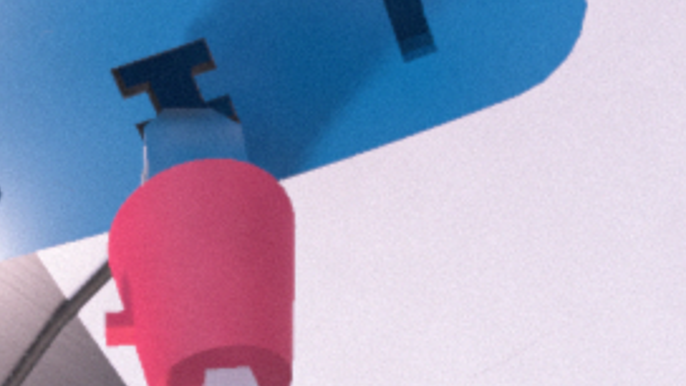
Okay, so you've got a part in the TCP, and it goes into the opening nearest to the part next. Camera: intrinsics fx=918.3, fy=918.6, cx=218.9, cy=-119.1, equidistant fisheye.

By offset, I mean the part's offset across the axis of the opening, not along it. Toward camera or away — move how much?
3 mm toward the camera.
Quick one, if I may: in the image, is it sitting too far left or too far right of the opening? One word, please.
right
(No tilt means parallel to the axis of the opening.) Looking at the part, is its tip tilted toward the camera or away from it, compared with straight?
toward
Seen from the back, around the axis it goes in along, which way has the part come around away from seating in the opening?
Clockwise
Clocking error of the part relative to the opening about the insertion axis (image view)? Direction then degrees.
CW 25 deg
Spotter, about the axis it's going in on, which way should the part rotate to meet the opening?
Counterclockwise
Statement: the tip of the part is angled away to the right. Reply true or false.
false
